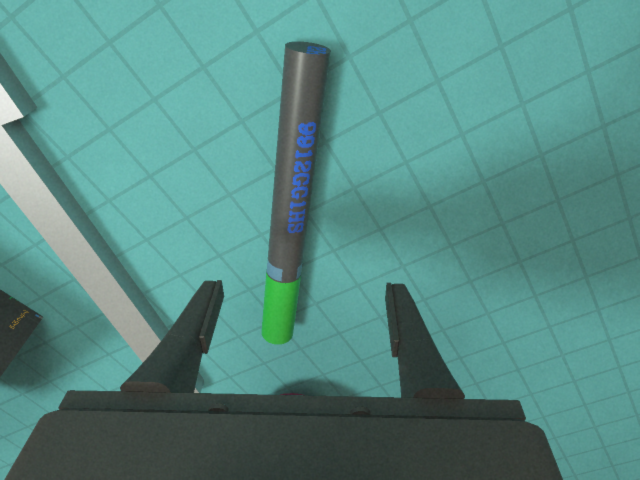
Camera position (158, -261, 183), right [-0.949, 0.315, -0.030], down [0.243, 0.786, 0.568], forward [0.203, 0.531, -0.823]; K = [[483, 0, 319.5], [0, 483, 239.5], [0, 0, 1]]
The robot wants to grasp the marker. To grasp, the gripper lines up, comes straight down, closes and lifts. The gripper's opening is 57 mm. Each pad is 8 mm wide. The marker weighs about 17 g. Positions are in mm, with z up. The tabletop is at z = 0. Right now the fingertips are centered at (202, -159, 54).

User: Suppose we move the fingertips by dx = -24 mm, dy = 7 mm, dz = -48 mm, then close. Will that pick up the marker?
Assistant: No.

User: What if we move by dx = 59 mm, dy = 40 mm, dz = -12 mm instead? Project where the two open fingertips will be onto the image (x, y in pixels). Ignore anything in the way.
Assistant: (146, 366) and (274, 369)
